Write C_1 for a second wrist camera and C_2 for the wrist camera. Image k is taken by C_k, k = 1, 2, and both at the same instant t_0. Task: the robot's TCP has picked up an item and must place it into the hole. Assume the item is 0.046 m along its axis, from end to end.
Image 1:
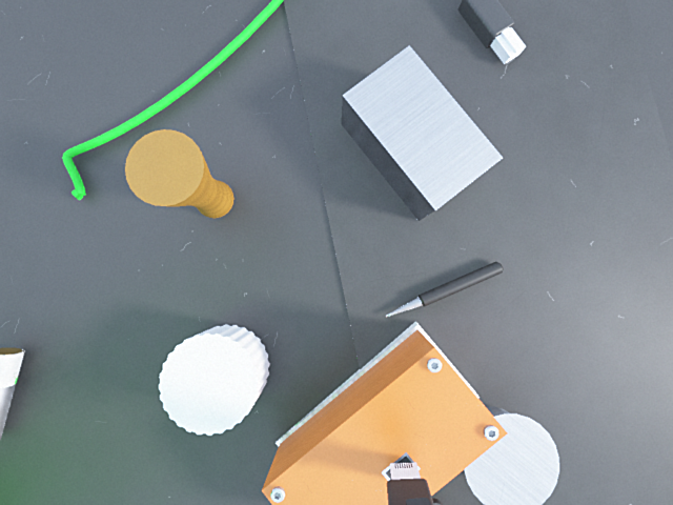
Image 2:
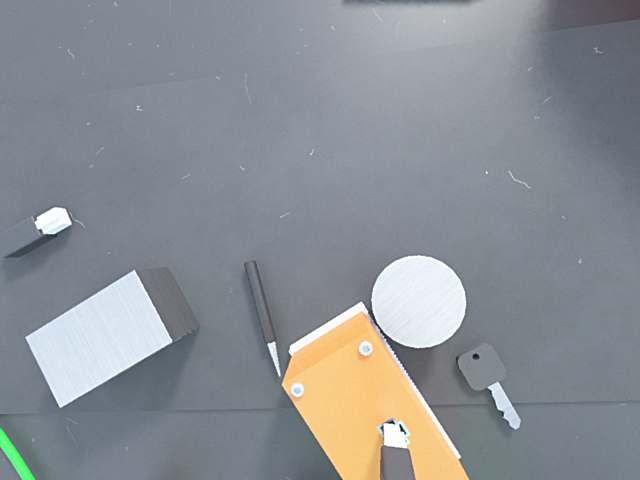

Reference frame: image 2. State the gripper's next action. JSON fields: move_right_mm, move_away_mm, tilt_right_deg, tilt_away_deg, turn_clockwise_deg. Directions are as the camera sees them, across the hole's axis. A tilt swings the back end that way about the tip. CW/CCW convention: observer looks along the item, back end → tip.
{"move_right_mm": 1.1, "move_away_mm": 1.5, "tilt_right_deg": 5, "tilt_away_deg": -2, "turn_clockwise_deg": -34}
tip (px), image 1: x=403, y=470
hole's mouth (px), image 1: x=400, y=470
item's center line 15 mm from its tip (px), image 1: x=408, y=493
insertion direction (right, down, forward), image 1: [0.05, 0.03, 1.00]
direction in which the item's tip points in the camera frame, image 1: [0.11, 0.10, 0.99]
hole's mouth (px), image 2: x=393, y=434
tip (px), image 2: x=390, y=435
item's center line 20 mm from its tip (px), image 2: x=396, y=473
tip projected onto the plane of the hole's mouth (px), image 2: x=389, y=432
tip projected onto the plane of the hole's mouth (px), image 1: x=403, y=467
